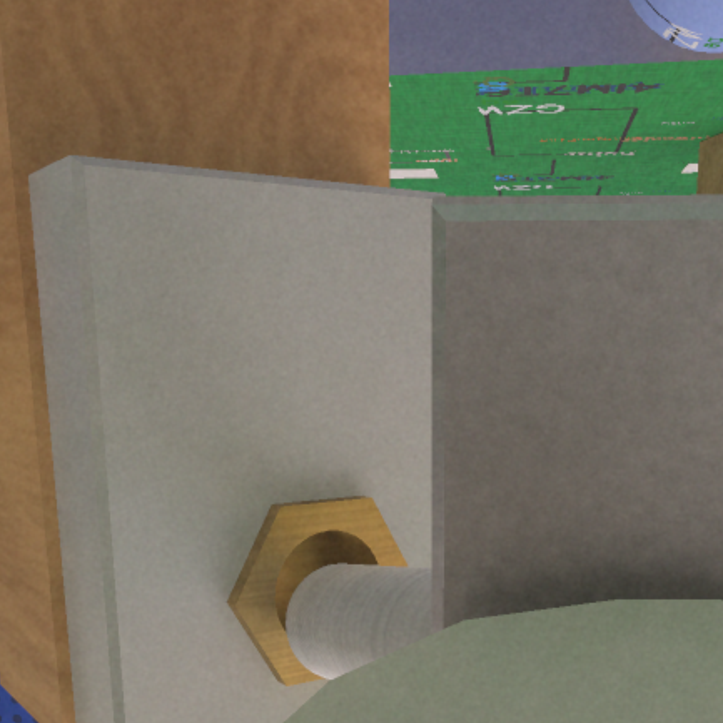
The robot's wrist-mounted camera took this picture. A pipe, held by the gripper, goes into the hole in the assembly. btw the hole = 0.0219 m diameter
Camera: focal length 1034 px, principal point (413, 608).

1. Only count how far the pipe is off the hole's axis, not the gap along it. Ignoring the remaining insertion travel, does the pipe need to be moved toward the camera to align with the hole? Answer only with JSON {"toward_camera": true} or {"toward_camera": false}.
{"toward_camera": false}
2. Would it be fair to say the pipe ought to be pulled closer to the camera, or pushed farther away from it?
pushed
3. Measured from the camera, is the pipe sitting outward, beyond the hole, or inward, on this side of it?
Inward
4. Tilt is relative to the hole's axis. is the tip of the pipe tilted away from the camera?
yes
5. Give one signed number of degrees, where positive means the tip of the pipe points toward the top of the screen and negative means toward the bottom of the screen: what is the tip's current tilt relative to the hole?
-4.7
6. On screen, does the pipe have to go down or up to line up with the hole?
Up
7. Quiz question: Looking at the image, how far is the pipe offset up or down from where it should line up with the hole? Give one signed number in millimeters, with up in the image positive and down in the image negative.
-4.2 mm
